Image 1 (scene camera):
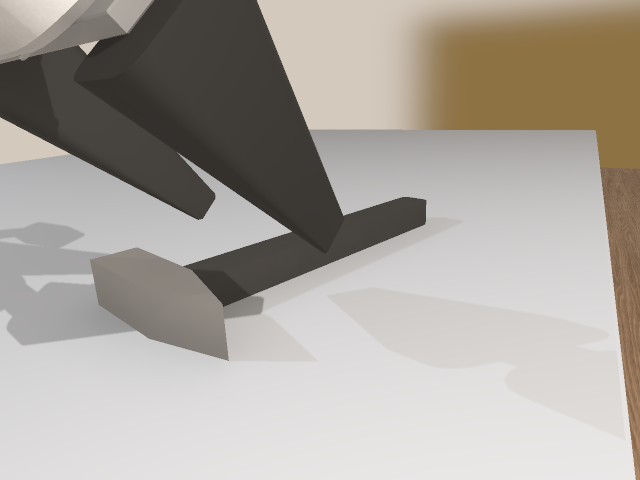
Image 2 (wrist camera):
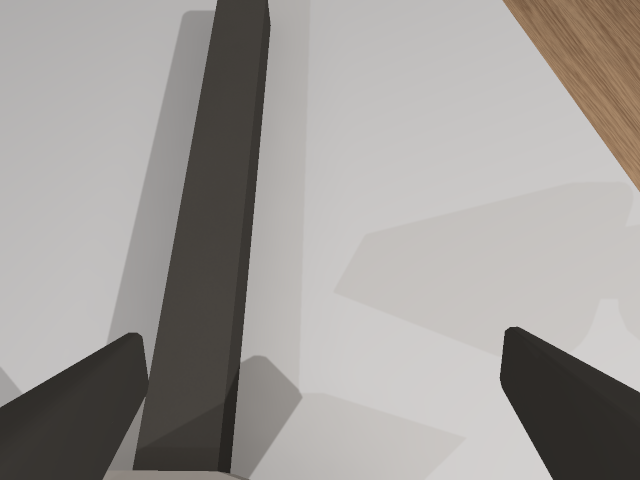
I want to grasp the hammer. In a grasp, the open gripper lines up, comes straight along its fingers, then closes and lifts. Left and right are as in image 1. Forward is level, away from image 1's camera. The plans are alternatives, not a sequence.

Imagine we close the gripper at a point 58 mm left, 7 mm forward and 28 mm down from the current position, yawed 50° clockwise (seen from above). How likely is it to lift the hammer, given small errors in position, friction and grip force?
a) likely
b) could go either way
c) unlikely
b

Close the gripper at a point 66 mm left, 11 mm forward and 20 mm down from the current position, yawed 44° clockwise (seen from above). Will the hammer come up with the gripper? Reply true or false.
false

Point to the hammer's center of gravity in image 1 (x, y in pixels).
[181, 286]

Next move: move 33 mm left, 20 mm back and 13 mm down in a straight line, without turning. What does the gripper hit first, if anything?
Nothing

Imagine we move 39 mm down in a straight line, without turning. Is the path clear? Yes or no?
No

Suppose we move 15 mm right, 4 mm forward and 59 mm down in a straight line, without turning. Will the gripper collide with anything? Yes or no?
Yes
